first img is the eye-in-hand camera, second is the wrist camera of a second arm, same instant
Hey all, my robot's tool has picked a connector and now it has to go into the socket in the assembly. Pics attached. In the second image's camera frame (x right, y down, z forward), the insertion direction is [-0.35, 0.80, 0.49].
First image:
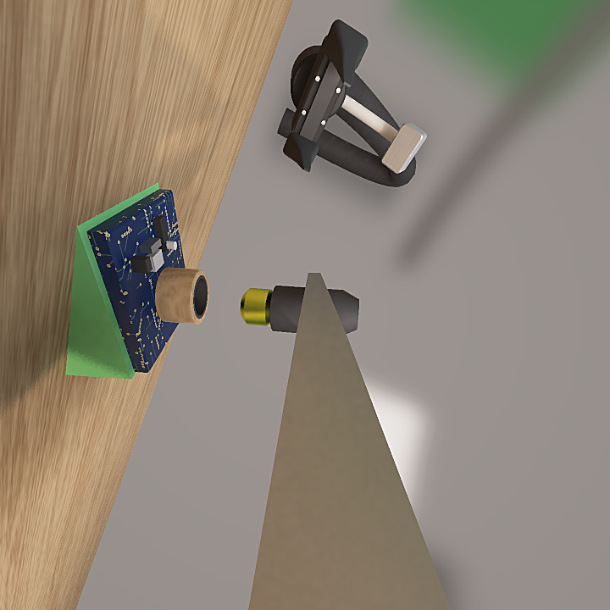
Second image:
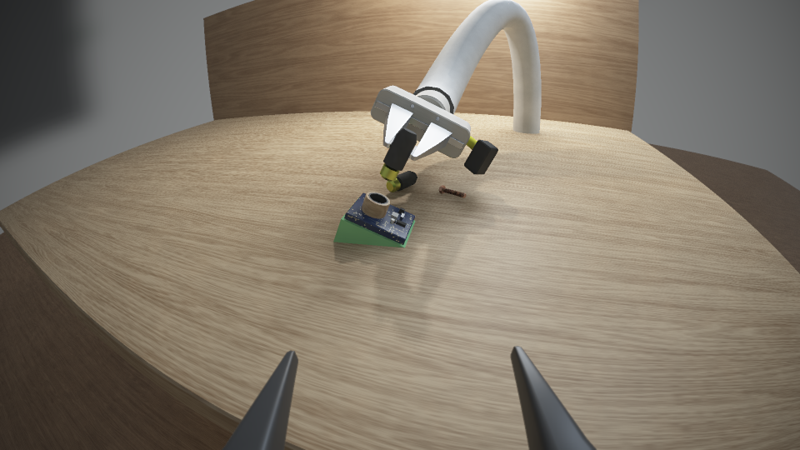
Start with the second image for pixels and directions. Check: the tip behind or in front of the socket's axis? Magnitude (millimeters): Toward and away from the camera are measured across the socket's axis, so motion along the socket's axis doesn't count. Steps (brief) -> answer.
The second image: tip at [386, 178], socket at [378, 198]
The first image: tip at [244, 305], socket at [200, 297]
Let g be the gap along the axis, d the offset away from the second image's camera, and s the offset to the right in the second image
s ≈ 0.3 mm
In the second image it looks 20.4 mm out along the axis: 0.9 g + 0.44 d = 20.4
In the first image it looks 18.6 mm out along the axis: 0.95 g - 0.24 d - 0.2 s = 18.6
Solving: g = 20.7 mm, d = 4.1 mm
So: 4.1 mm behind

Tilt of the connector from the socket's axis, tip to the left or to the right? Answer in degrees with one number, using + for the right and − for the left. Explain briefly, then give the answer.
Tip at [386, 178]
30 mm back along its center line: [400, 150]
If it were straight, that would be at [397, 149]
The difference has a component of 2.8 px to the right
At about 1.1 px/mm, that's 2.8 / 1.1 = 2.5 mm
Its rear end leans asin(2.5 / 30) = 5° that way, so its tip points to the left
So: -5

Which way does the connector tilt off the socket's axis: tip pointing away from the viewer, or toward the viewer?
Toward
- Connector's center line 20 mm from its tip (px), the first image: [288, 309]
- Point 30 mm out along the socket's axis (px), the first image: [266, 302]
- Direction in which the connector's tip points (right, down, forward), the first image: [-0.99, -0.08, 0.12]
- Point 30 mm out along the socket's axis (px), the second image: [388, 171]
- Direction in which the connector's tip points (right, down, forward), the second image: [-0.44, 0.81, 0.39]
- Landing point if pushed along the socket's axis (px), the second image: [379, 196]
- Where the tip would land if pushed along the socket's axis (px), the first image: [198, 302]

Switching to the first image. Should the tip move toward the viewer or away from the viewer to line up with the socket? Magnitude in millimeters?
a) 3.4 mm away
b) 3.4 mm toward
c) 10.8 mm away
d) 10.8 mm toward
a

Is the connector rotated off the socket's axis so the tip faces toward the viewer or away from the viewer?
Away

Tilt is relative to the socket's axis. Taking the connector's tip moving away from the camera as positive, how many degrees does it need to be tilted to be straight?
-8°
